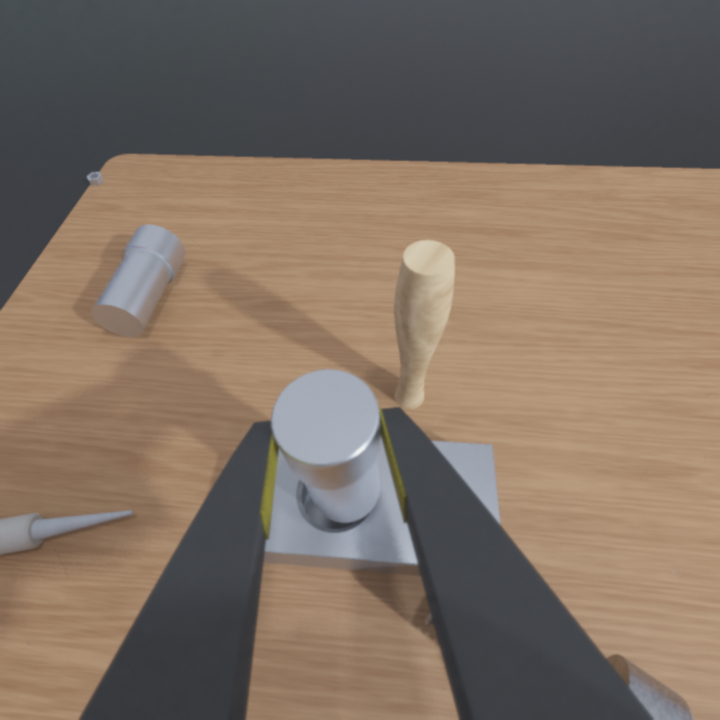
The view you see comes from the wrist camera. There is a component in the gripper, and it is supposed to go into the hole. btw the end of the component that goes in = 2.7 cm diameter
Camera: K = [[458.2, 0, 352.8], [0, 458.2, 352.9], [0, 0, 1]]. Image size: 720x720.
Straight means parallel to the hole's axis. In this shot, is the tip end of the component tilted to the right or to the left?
It's tilted to the right.
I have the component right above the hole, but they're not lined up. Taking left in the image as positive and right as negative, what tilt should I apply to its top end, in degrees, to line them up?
-3°
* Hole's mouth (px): [335, 491]
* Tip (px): [345, 487]
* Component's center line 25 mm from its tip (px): [338, 462]
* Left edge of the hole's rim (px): [301, 497]
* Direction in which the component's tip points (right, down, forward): [0.08, 0.58, 0.81]
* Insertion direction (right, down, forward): [0.03, 0.58, 0.81]
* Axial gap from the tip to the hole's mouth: 3.9 mm
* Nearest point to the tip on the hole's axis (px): [335, 488]
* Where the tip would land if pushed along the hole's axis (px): [345, 490]
